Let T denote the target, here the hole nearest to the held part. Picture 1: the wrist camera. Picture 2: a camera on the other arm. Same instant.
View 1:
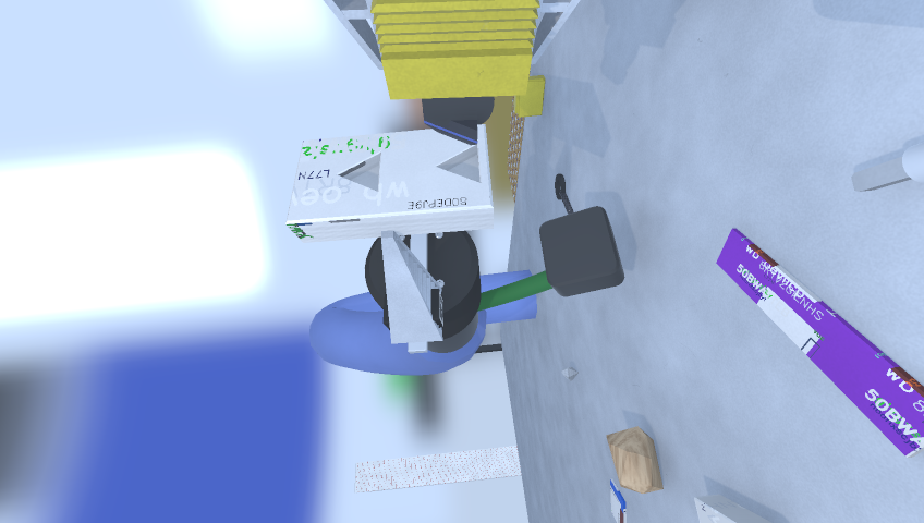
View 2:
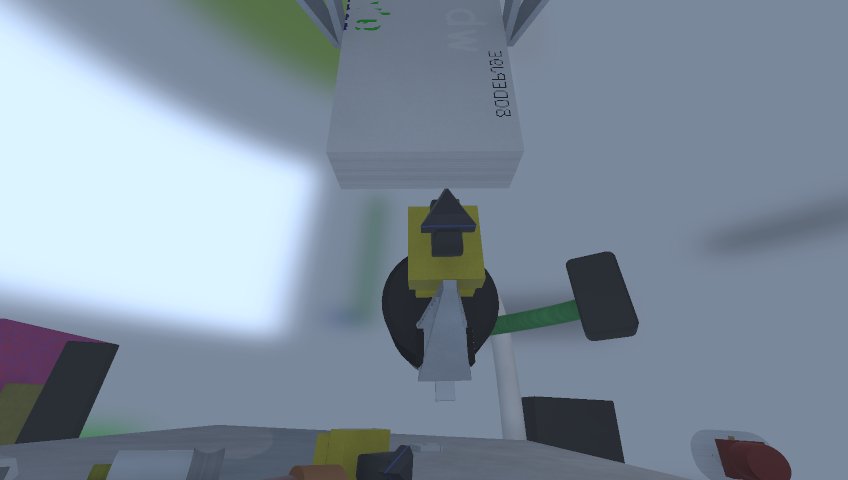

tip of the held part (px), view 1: [459, 131]
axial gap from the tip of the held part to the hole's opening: 25 mm
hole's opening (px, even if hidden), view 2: [424, 160]
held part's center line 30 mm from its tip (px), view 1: [456, 44]
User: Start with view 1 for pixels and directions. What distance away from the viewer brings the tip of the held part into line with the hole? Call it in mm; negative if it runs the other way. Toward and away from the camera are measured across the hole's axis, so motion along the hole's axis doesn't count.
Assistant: 8
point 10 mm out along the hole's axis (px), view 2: [424, 180]
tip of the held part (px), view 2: [448, 205]
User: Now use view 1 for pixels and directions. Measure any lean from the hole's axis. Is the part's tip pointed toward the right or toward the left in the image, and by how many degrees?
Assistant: Toward the left, 3.5°
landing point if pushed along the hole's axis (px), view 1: [464, 179]
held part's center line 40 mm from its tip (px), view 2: [443, 255]
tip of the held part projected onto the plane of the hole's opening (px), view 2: [454, 159]
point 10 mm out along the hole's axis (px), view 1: [462, 145]
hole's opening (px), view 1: [464, 163]
